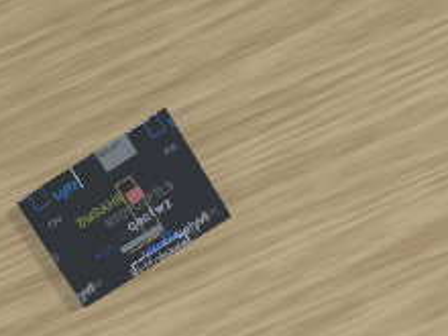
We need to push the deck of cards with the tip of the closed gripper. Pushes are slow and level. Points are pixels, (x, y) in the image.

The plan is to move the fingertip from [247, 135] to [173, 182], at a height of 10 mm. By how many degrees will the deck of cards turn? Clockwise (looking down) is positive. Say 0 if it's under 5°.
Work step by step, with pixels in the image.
In the image, it goes mostly left.
The center of mass is at [126, 210].
The push's line passes through the center of mass.
Pushing left, through the center of mass, slides it with almost no turn.
Answer: 0
